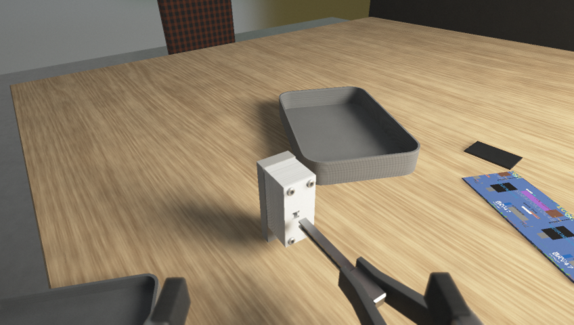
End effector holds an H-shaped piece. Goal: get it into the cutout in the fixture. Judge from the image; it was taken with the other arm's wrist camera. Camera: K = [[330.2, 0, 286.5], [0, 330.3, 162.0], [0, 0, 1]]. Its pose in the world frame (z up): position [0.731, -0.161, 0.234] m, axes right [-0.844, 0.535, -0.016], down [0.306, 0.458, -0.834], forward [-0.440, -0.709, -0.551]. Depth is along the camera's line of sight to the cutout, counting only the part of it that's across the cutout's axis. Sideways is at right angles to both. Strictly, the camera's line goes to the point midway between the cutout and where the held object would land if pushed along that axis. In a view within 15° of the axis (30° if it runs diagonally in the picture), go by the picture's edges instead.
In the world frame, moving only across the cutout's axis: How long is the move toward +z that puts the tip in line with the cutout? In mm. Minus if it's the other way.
0.0

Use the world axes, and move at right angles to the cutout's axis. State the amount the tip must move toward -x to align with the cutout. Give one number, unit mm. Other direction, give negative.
0.1

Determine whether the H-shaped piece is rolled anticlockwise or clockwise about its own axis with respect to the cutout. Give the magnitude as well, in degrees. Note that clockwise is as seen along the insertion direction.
Hard to tell from this view: somewhere between 12.0° clockwise and 32.0° anticlockwise. A closer look or another angle would help.

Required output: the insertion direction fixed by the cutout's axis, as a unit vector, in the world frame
[0.00, -1.00, 0.00]

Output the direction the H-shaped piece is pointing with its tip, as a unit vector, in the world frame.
[0.00, -1.00, 0.00]

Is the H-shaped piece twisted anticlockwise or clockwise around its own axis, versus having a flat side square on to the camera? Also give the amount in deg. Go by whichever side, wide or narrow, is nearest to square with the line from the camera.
Unclear from this view: probably between 40.0° clockwise and 3.0° anticlockwise. A closer look or another angle would help.

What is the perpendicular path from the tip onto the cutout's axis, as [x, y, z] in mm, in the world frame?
[-0.1, 0.0, 0.0]
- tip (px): (302, 222)
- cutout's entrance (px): (295, 215)
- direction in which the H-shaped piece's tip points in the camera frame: [-0.53, -0.46, 0.71]
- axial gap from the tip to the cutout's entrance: 9.3 mm
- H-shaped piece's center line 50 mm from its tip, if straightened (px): (343, 265)
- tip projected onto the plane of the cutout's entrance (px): (295, 215)
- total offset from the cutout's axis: 0.1 mm
